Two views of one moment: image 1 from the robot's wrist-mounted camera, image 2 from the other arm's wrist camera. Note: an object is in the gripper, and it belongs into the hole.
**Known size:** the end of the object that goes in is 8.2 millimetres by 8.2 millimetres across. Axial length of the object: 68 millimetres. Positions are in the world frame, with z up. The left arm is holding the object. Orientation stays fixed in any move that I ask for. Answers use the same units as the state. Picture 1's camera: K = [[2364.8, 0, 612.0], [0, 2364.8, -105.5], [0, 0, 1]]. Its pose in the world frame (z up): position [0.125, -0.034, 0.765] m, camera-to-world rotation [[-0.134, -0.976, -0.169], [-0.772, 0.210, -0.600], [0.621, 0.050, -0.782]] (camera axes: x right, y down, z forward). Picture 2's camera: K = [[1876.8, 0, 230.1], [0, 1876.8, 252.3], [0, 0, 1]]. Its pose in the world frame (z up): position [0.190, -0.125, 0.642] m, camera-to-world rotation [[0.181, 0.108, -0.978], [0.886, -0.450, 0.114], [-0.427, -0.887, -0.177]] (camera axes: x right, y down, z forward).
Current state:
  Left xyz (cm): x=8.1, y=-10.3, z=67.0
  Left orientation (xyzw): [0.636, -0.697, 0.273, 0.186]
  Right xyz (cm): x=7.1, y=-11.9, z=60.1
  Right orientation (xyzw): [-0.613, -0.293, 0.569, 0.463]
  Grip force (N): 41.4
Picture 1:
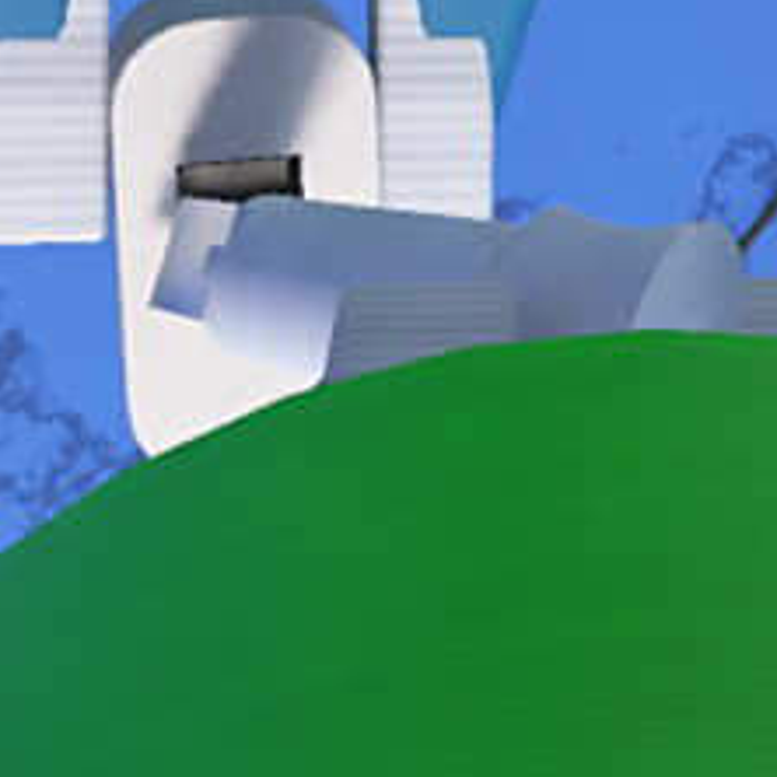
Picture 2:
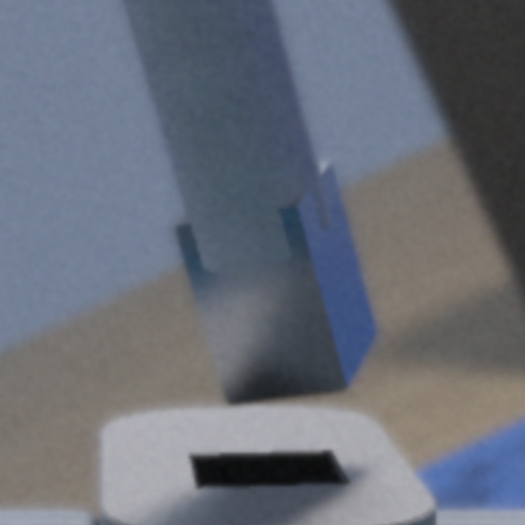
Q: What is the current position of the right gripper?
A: x=7.1, y=-11.9, z=60.1

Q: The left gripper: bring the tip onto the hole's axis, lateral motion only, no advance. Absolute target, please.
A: x=8.2, y=-10.6, z=67.1
